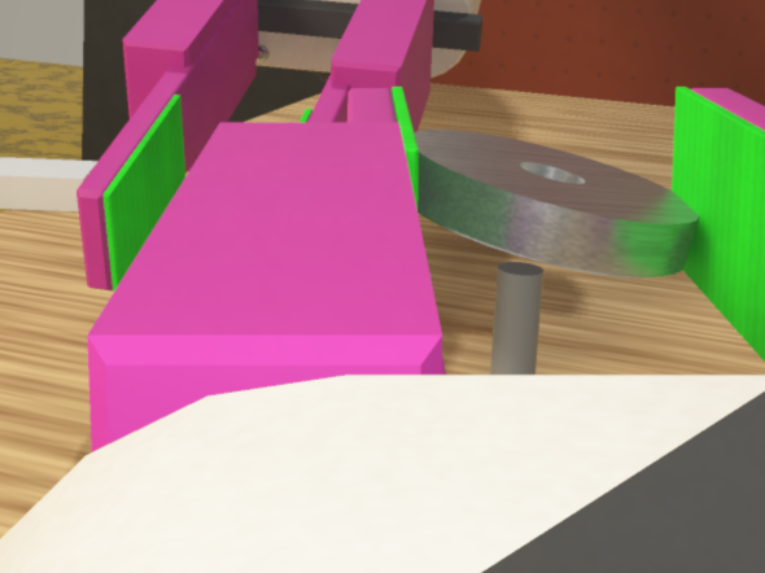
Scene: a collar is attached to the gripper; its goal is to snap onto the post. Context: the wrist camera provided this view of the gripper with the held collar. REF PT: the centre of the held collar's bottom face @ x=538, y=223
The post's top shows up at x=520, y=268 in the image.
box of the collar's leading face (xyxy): [396, 177, 683, 279]
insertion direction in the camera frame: [-0.05, 0.99, 0.16]
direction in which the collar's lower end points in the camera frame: [-0.23, 0.96, 0.17]
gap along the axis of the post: 6 mm
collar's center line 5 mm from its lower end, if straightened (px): x=541, y=186
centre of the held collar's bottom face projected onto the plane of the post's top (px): x=534, y=271
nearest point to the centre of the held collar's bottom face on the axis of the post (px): x=524, y=220
